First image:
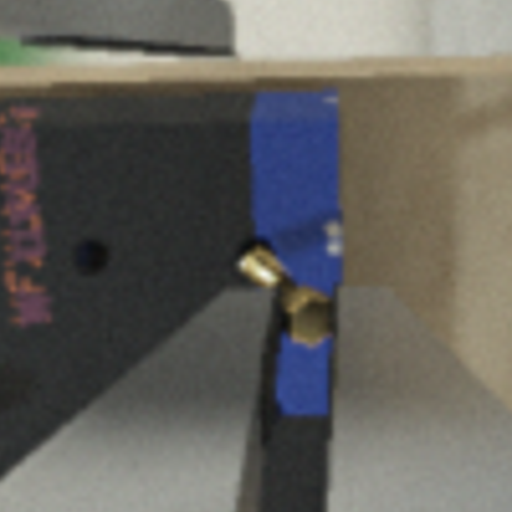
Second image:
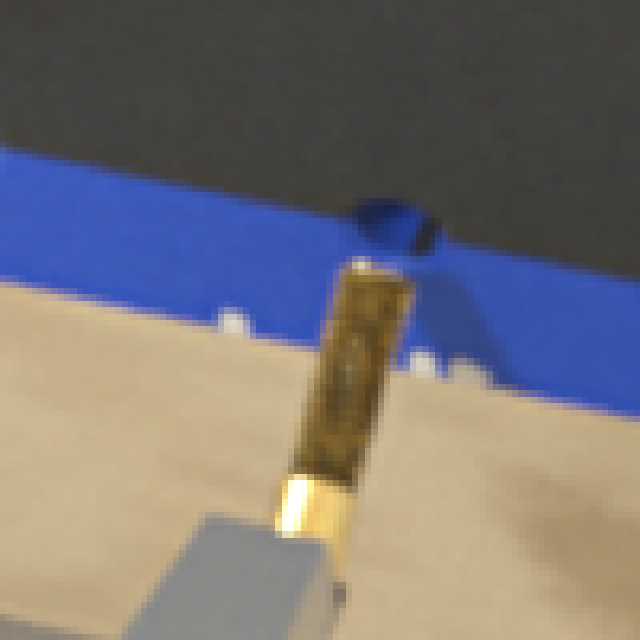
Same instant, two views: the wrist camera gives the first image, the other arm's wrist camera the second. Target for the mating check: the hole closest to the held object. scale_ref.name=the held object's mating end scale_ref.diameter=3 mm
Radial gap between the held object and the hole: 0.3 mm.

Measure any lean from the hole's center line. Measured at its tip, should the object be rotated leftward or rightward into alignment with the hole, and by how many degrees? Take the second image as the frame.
Rightward, 7°
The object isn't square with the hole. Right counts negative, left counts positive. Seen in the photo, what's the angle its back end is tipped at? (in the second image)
-7°
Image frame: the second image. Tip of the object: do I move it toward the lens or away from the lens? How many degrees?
Away from the lens, 21°
